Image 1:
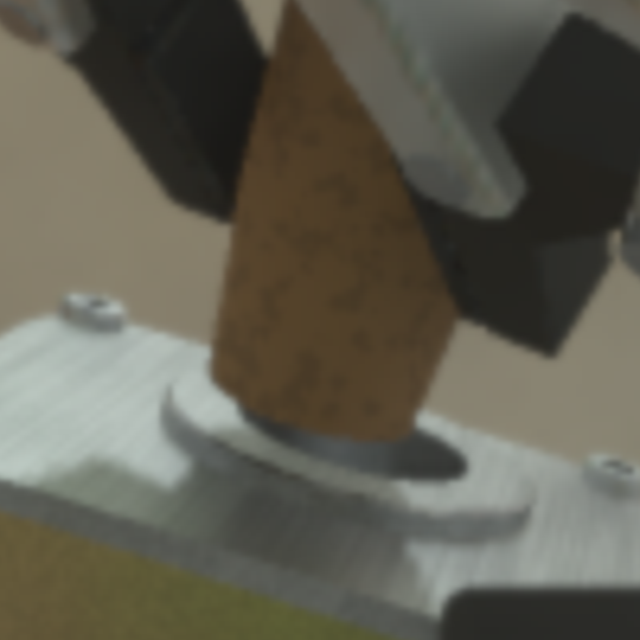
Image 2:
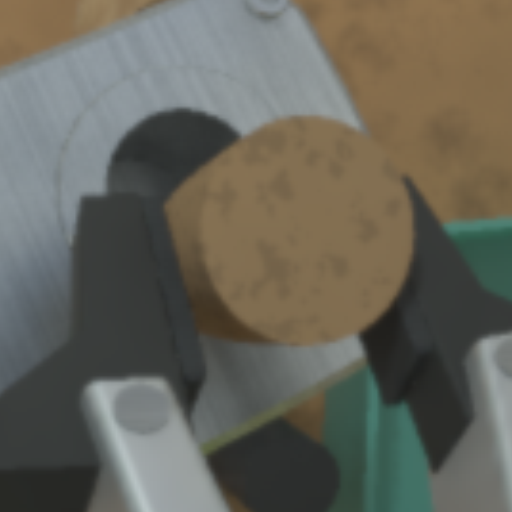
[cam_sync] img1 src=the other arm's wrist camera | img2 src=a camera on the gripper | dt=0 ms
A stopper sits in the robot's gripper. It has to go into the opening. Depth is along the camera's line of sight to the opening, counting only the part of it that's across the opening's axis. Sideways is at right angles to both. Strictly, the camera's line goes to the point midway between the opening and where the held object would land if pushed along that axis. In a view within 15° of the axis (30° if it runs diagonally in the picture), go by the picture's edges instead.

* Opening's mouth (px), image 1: (353,435)
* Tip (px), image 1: (310,397)
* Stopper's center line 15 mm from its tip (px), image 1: (365,214)
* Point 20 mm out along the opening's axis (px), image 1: (420,201)
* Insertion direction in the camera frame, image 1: [-0.28, 0.95, 0.17]
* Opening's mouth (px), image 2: (185,187)
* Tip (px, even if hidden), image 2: (205,261)
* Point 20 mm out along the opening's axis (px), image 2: (234,150)
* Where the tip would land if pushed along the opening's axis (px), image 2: (194,266)
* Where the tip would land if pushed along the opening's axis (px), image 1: (295,450)
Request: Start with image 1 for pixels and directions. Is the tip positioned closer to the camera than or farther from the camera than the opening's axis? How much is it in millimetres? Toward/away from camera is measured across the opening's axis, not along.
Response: 9 mm closer
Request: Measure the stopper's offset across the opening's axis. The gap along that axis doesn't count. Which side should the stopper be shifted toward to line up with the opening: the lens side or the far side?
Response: the far side
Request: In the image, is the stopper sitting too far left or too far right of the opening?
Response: Left
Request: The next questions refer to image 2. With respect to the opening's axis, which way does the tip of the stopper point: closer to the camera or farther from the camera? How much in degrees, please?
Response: 1° closer
